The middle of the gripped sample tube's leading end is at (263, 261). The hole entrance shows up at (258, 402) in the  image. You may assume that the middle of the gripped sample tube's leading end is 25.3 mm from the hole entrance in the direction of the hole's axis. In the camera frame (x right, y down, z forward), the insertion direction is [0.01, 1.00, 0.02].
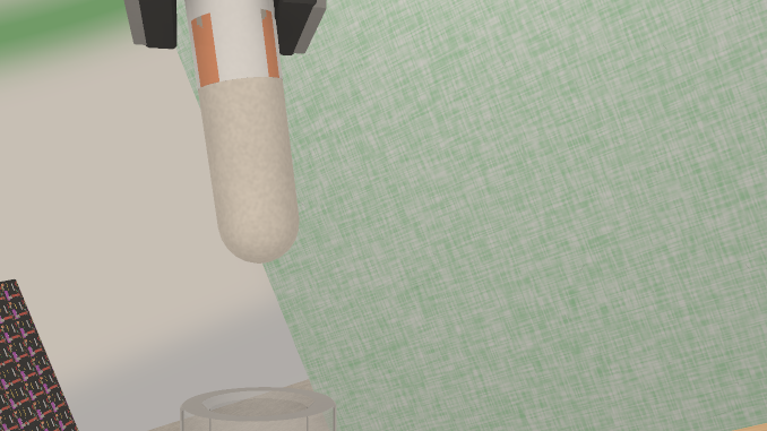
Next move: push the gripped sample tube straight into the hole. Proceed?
No. Tilt the gripped sample tube's back end 7.0 degrees right and 9.3 degrees to the far side, pivoting on its leading end. Move the gripped sample tube 1.2 mm left and 1.7 mm to the near side. Then slide it straight in.
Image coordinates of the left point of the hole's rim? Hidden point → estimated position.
(209, 402)
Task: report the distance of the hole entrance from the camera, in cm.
10.4 cm
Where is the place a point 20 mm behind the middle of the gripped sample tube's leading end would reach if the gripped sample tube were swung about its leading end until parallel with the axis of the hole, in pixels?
(262, 152)
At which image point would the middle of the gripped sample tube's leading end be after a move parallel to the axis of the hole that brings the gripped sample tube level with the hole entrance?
(265, 399)
